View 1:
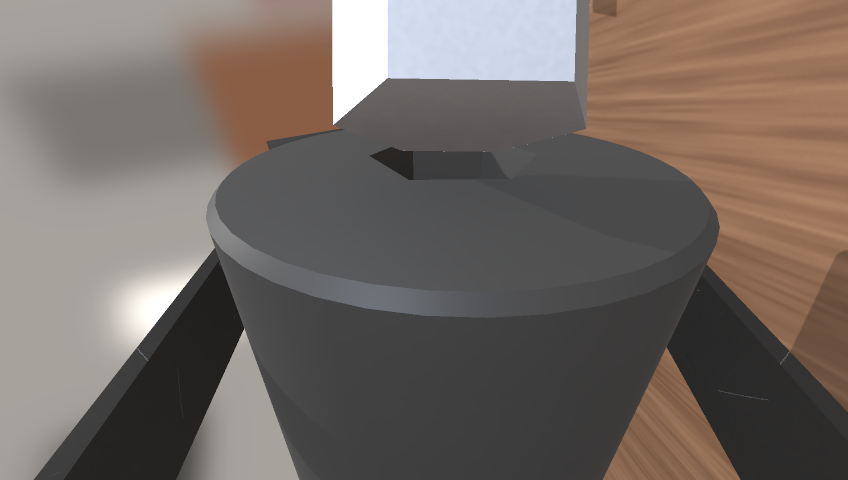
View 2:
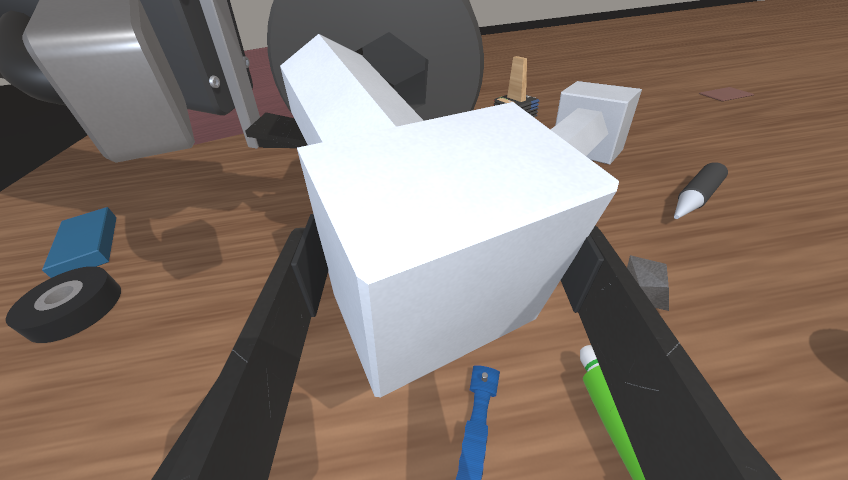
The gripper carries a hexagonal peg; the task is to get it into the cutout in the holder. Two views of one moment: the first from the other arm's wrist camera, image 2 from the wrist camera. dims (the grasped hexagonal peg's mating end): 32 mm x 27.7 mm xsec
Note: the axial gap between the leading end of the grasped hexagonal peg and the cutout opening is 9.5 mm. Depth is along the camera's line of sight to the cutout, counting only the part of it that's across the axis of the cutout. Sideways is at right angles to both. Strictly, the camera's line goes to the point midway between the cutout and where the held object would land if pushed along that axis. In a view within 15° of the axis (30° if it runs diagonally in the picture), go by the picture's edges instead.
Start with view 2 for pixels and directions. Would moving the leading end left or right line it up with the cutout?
Right

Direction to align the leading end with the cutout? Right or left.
Right

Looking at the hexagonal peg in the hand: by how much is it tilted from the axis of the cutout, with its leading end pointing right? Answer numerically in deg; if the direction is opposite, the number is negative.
-26

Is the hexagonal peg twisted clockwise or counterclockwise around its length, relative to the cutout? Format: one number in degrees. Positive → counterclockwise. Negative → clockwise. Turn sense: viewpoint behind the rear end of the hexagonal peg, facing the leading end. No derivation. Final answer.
1

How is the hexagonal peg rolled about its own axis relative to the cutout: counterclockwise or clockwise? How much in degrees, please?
Counterclockwise, 1°

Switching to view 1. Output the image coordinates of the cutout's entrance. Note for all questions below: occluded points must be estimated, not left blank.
[453, 154]

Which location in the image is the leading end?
[460, 127]

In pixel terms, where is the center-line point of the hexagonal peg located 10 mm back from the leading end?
[461, 45]

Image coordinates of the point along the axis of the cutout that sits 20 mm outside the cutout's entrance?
[457, 35]

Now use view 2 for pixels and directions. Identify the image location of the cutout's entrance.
[389, 80]

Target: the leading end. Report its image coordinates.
[326, 84]

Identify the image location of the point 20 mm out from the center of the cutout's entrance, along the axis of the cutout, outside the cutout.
[385, 105]

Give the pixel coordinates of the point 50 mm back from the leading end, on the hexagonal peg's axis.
[381, 162]

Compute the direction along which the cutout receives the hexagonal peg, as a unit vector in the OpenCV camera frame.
[-0.01, -0.73, 0.68]

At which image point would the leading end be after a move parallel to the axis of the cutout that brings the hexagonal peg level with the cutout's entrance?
[331, 73]

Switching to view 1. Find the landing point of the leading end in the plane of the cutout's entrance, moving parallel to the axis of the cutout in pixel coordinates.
[457, 197]

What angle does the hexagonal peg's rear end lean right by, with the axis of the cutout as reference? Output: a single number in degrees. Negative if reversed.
-2

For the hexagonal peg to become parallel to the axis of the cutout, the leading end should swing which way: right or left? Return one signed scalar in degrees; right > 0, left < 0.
-2
